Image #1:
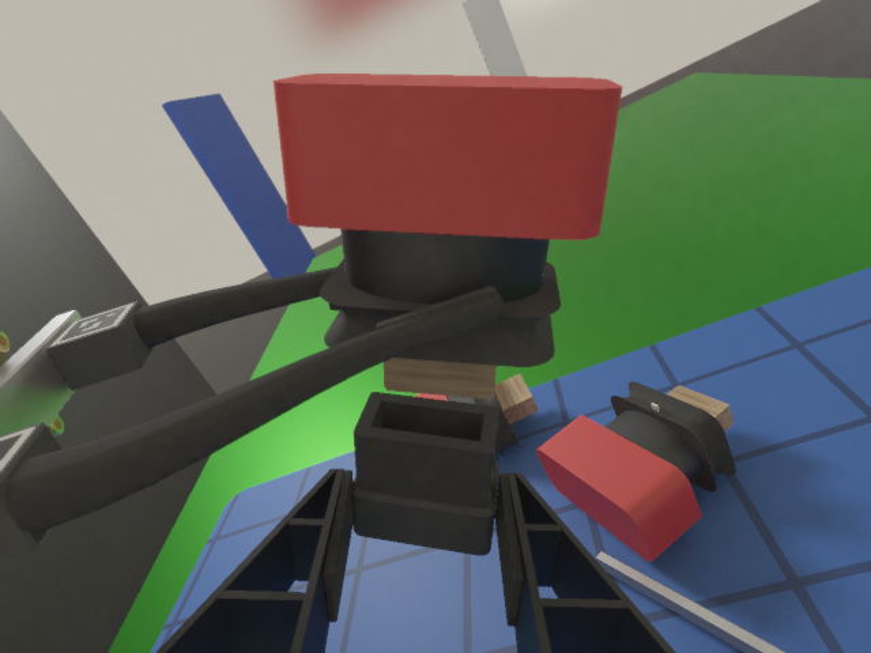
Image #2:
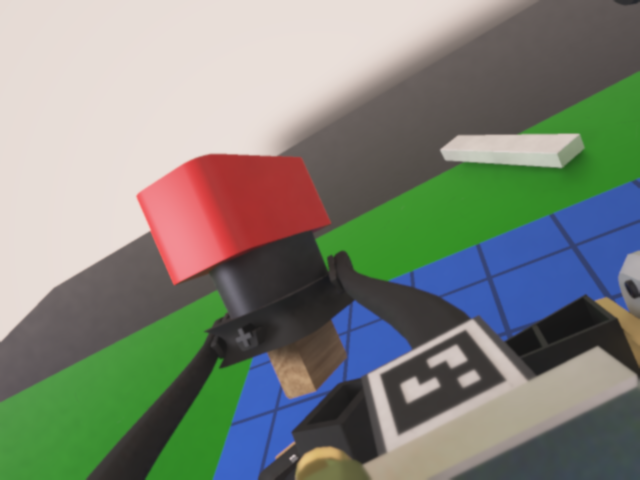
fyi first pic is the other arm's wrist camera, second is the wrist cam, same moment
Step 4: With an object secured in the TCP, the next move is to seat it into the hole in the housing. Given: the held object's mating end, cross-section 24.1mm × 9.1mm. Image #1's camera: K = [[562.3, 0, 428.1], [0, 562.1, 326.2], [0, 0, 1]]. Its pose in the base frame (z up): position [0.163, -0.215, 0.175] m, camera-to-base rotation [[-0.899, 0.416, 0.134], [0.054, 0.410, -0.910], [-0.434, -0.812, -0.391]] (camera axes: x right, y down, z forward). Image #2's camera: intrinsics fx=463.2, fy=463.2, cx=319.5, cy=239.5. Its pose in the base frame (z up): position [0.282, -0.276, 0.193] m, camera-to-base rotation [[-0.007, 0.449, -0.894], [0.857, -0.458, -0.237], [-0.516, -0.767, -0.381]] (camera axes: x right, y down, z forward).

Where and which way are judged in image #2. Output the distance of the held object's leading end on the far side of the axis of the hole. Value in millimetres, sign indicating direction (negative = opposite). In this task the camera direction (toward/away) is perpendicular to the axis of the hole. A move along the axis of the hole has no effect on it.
4
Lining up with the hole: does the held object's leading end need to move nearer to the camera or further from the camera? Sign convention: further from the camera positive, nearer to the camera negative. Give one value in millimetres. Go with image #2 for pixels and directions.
-4
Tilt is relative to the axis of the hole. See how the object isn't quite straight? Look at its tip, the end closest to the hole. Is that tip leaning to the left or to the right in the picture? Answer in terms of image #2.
Right
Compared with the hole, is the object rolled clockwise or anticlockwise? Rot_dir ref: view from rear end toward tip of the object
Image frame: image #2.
anticlockwise
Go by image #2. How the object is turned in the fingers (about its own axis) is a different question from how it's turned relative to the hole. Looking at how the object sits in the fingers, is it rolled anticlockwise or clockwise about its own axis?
clockwise
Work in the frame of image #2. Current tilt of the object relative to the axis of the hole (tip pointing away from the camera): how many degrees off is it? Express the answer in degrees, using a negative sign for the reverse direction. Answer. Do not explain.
-1
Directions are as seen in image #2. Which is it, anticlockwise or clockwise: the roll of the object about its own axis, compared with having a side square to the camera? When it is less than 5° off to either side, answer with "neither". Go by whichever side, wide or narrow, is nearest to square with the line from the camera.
clockwise
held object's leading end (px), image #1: (440,384)
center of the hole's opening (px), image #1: (428,420)
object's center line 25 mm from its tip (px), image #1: (443,281)
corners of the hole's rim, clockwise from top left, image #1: (380,400), (484,414), (480,441), (370,426)
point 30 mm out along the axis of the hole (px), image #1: (430,302)
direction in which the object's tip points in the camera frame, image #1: [-0.01, 0.89, 0.46]
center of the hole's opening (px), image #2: (340,400)
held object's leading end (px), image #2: (320,377)
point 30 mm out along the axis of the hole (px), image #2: (300,298)
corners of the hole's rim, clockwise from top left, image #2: (343,385), (370,378), (336,419), (305,425)
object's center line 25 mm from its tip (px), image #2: (284,296)
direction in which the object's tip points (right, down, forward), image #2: [0.41, 0.91, -0.03]
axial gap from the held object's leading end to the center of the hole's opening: 7 mm
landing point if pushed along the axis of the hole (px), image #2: (329,400)
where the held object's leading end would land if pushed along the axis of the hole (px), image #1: (440,408)
